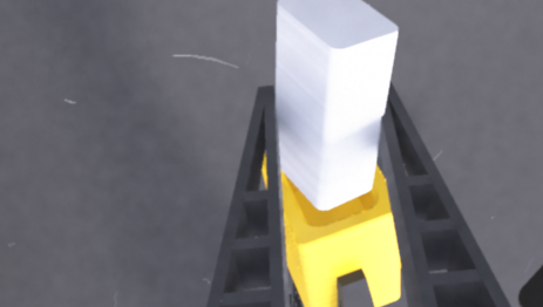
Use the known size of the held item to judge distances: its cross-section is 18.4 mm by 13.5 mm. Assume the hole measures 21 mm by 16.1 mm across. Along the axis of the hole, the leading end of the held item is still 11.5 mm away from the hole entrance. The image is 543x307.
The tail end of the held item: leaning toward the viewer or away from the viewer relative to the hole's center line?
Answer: Away
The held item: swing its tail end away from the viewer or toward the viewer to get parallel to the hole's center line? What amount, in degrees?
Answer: 6 deg toward
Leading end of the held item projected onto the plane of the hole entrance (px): [326, 206]
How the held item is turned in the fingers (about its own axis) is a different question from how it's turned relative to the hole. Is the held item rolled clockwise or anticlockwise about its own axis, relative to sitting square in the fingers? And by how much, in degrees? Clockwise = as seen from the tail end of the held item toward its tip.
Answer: 30 deg anticlockwise
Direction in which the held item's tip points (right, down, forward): [-0.06, 0.72, 0.69]
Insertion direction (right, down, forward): [0.09, 0.64, 0.76]
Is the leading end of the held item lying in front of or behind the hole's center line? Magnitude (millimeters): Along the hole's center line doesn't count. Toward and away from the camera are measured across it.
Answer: 7 mm in front
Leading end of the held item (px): [322, 172]
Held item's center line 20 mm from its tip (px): [329, 92]
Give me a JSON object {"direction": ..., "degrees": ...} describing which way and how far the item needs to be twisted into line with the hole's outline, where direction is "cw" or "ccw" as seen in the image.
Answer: {"direction": "cw", "degrees": 14}
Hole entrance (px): [327, 180]
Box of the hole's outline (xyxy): [278, 138, 379, 227]
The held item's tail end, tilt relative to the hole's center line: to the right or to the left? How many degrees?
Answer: 9 deg right
